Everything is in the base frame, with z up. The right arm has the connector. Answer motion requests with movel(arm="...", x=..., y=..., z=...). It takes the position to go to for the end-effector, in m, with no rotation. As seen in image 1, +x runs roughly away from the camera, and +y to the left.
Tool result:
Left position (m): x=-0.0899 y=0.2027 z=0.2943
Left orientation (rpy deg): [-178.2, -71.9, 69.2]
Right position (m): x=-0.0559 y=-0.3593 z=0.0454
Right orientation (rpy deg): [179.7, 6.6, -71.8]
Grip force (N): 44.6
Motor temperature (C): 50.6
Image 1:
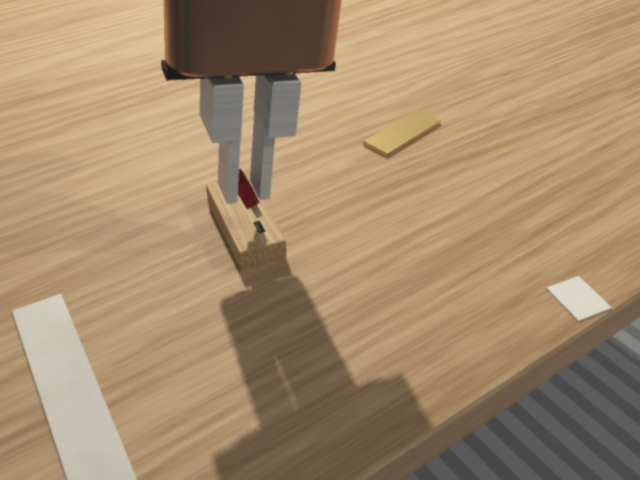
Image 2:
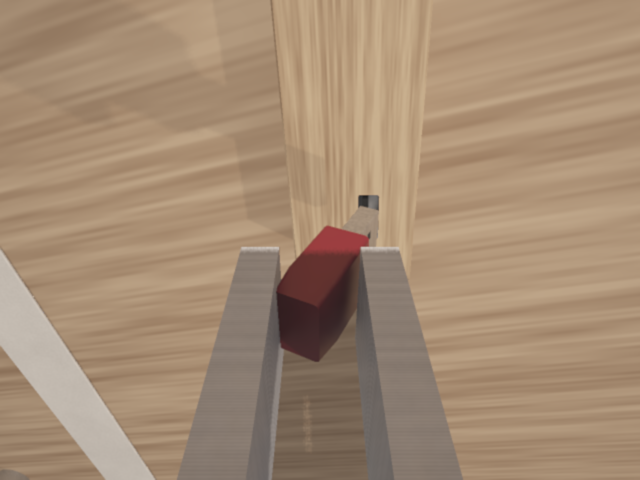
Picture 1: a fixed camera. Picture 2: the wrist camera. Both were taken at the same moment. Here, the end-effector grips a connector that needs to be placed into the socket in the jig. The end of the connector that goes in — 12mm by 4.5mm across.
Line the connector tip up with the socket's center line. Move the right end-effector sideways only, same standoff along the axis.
movel(arm="right", x=-0.0585, y=-0.3601, z=0.0454)
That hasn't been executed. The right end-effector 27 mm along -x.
movel(arm="right", x=-0.0829, y=-0.3593, z=0.0454)
